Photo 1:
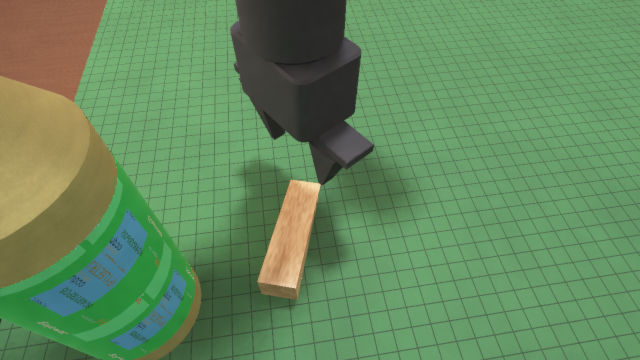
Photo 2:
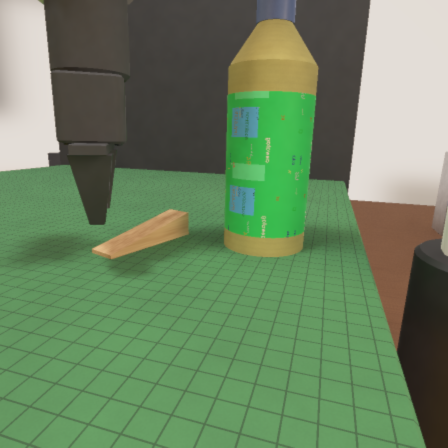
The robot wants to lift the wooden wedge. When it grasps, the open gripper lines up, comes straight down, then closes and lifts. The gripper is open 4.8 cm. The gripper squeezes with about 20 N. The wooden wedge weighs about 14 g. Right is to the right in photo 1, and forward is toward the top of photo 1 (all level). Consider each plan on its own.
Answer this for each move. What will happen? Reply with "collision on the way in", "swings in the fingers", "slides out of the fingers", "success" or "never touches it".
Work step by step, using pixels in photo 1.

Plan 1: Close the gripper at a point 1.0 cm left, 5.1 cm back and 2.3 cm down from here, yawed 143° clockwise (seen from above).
Open fingertips: (249, 234) and (321, 248)
Their height above the table: 0.8 cm
Way in: clear.
The fingers overlap it by 0.6 cm from their tips.
Width at the pads: 2.2 cm
Once gripped, the pads press on it head-on.
Weight: about 14 g
Center of mass: (289, 244), 0.1 cm horizontally from the middle of where it's gripped
The pads can hold that.
Answer: success

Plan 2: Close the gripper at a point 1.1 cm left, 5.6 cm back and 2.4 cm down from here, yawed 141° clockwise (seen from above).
Open fingertips: (246, 241) and (319, 255)
Their height above the table: 0.7 cm
Way in: clear.
The fingers overlap it by 0.9 cm from their tips.
Width at the pads: 2.2 cm
Once gripped, the pads press on it head-on.
Weight: about 14 g
Center of mass: (289, 244), 0.4 cm horizontally from the middle of where it's gripped
The pads can hold that.
Answer: success

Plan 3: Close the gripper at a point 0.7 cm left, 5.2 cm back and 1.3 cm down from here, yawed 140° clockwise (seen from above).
Open fingertips: (251, 229) and (326, 240)
Their height above the table: 1.8 cm
Way in: clear.
Between the pads: nothing. They close 0.3 cm short of it.
Answer: never touches it

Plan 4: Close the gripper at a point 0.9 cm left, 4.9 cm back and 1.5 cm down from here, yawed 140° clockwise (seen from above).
Open fingertips: (249, 226) and (323, 238)
Their height above the table: 1.6 cm
Way in: clear.
Between the pads: nothing. They close 0.2 cm short of it.
Answer: never touches it

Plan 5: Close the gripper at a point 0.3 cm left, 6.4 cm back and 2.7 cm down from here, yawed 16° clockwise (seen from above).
Open fingertips: (280, 231) and (309, 295)
Their height above the table: 0.4 cm
Way in: a finger hits the wooden wedge at (275, 227).
Answer: collision on the way in

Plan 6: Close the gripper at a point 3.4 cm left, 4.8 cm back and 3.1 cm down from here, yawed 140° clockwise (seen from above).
Open fingertips: (215, 237) and (284, 248)
Their height above the table: 0.0 cm
Way in: a finger hits the wooden wedge at (281, 243).
Answer: collision on the way in
